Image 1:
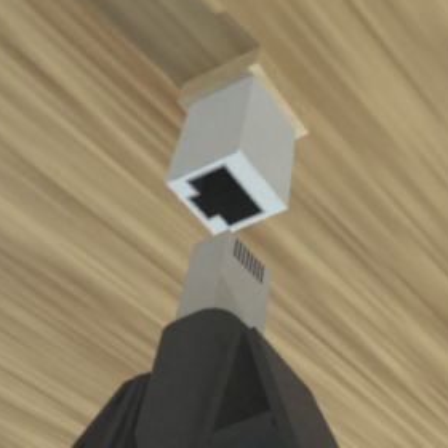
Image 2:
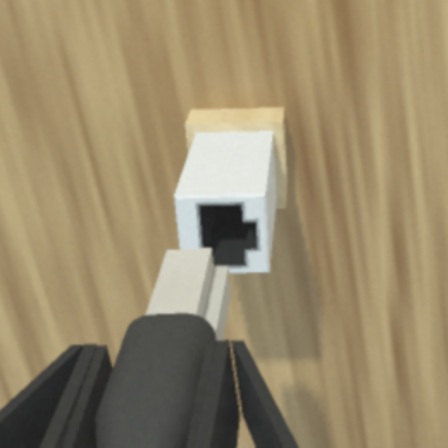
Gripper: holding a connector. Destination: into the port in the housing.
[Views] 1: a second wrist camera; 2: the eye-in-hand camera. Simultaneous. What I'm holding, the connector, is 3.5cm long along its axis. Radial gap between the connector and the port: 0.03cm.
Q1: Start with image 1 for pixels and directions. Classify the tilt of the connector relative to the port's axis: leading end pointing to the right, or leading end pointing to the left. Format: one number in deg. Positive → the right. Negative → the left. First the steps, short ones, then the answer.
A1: Leading end at (233, 257)
20 mm back along its center line: (212, 375)
If it were straight, that would be at (211, 375)
The difference has a component of 0.4 px to the right
At about 7.66 px/mm, that's 0.4 / 7.66 = 0.1 mm
Its tail end leans asin(0.1 / 20) = 0° that way
=> 0

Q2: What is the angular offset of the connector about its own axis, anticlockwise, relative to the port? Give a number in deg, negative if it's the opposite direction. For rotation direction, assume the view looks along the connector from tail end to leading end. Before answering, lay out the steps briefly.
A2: Across its leading end, its midline runs from (210, 267) to (256, 247)
Matched to the port, that would run from (210, 267) to (257, 247)
So it's rolled about 2° anticlockwise
=> 2
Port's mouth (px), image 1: (226, 196)
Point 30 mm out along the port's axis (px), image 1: (192, 351)
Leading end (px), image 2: (193, 280)
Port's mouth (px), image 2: (222, 236)
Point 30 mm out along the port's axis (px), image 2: (194, 374)
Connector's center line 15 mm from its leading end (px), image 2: (174, 355)
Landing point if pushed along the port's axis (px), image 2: (206, 228)
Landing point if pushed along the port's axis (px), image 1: (244, 197)
